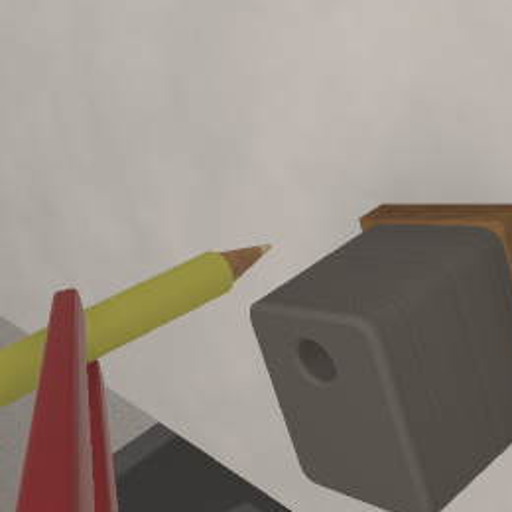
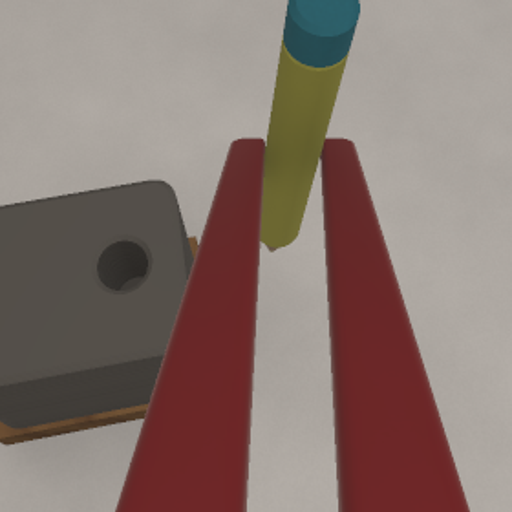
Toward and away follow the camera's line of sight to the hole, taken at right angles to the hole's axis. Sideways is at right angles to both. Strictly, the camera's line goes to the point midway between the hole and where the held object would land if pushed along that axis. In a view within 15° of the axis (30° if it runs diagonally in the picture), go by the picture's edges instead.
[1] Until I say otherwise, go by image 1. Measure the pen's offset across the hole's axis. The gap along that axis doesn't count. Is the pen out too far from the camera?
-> No
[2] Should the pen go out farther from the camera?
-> Yes
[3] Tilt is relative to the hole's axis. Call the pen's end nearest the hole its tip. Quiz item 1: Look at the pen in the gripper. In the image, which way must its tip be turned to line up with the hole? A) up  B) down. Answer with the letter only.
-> A
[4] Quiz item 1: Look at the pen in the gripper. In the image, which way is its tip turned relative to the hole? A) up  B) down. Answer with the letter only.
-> B
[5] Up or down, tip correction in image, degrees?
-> Up 4°
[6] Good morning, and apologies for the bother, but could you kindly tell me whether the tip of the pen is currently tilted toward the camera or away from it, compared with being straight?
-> Away
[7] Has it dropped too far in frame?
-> No
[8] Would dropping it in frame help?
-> Yes
